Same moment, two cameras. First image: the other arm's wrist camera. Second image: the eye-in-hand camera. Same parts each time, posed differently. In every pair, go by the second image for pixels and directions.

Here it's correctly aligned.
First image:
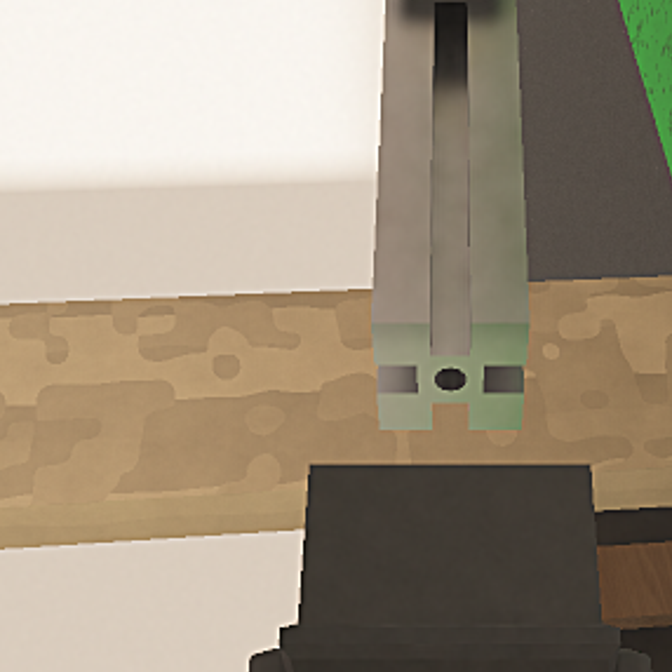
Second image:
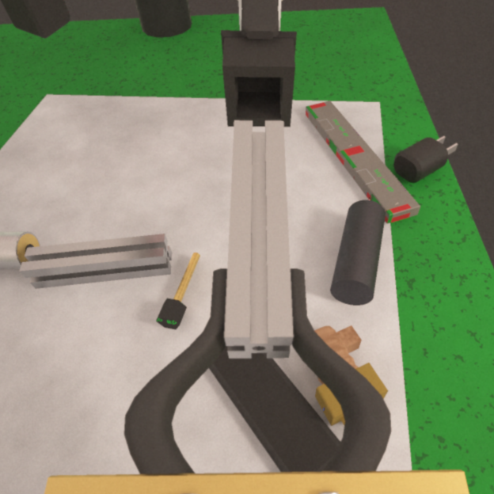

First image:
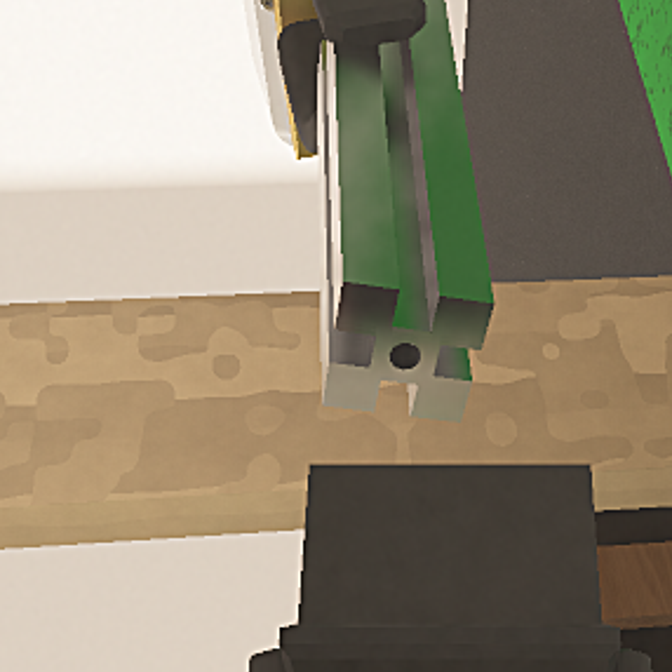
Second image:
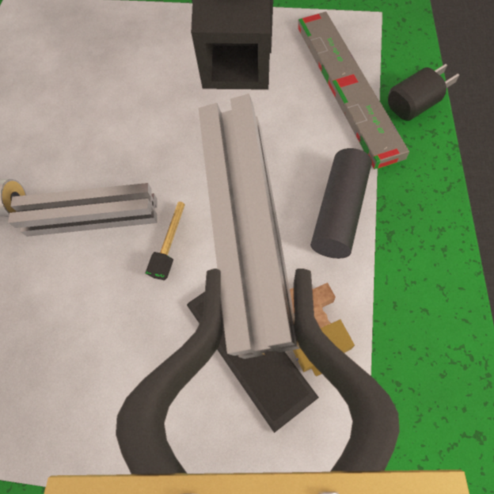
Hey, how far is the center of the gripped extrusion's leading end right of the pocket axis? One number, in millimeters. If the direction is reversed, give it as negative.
0

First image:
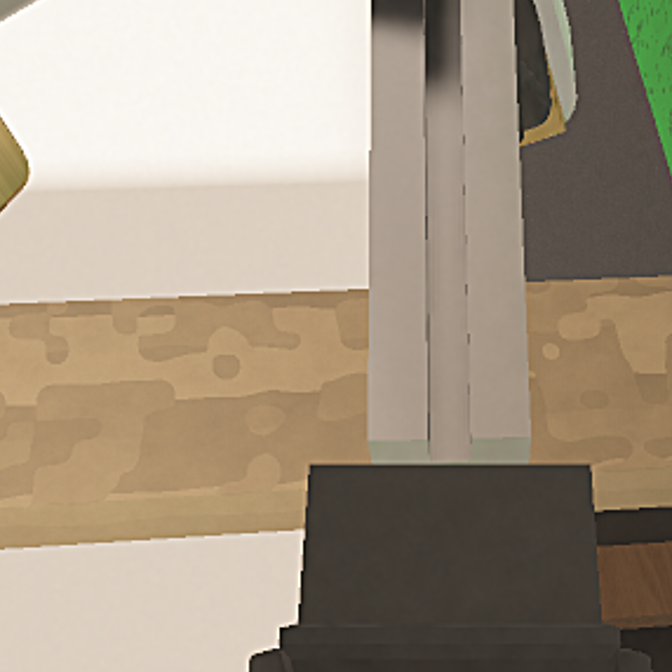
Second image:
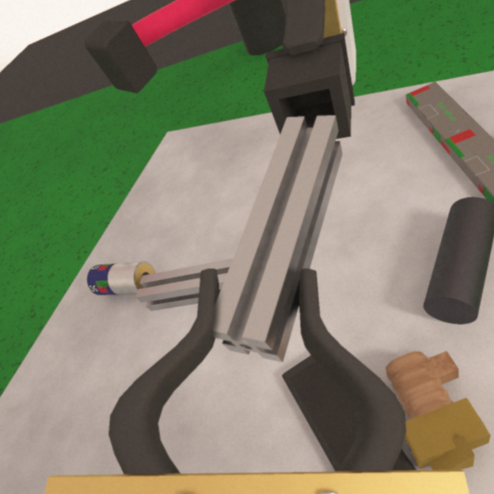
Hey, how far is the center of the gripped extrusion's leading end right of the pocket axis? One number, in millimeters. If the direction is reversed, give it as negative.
3

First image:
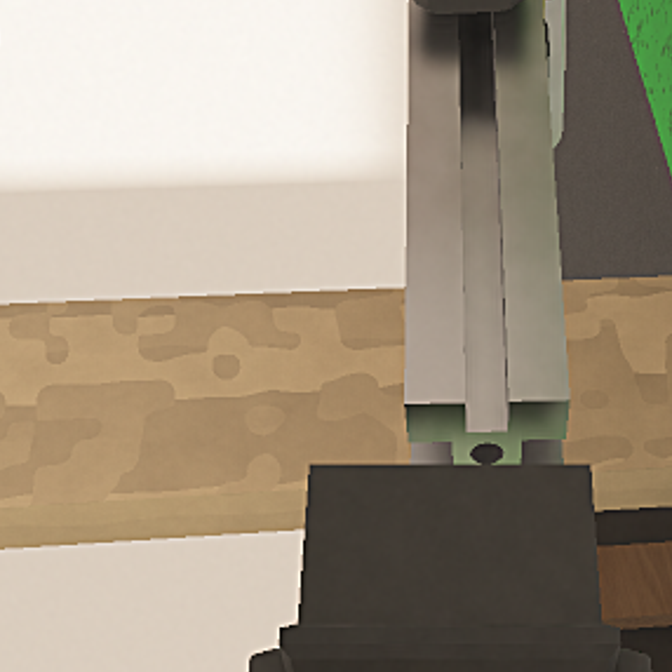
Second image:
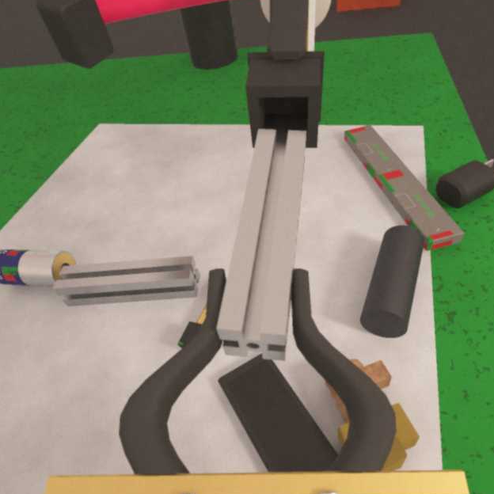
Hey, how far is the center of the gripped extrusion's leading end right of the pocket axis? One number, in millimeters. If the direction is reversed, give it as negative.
1
